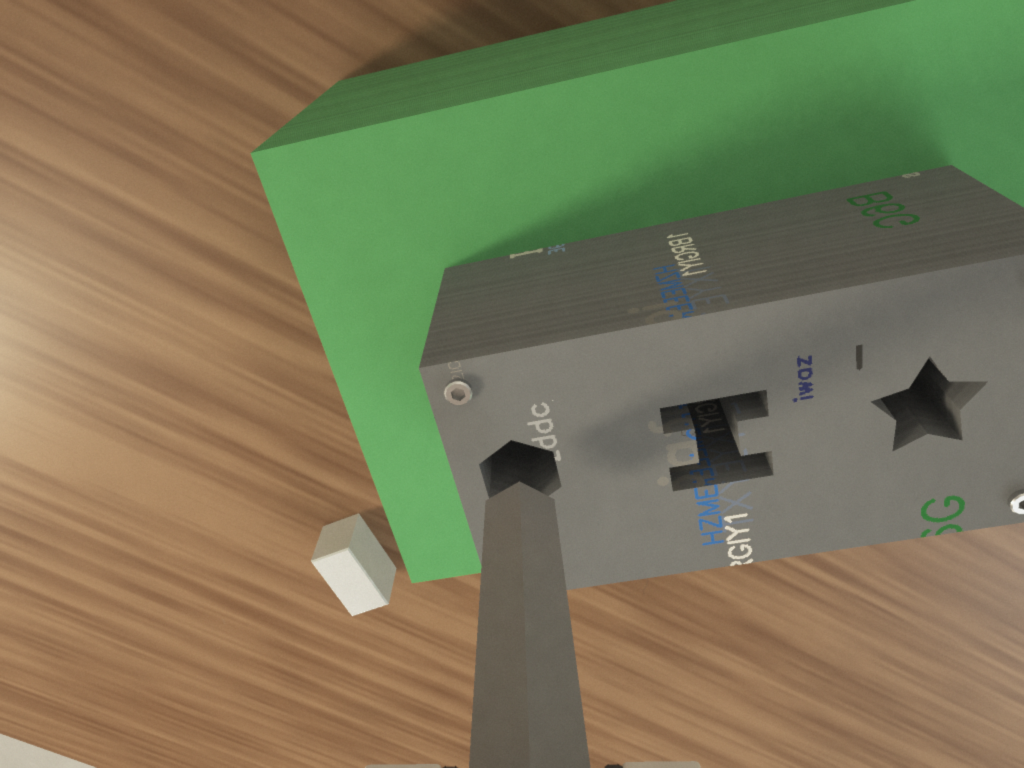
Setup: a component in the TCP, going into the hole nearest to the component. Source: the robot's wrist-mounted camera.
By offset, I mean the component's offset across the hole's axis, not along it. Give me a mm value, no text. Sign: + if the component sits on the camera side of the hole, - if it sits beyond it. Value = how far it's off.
-2

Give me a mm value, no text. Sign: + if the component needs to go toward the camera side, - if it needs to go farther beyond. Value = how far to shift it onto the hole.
2

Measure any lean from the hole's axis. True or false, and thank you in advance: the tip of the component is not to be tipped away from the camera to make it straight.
True

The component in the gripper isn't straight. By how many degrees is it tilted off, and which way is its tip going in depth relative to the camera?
14°, tip away from the camera

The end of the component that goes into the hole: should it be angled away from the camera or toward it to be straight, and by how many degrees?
Toward the camera, 14°

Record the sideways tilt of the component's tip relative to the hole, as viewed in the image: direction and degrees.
Left, 2°

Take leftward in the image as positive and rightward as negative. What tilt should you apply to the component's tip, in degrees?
-2°

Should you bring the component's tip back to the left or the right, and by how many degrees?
The right, 2°

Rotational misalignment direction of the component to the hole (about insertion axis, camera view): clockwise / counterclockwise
clockwise
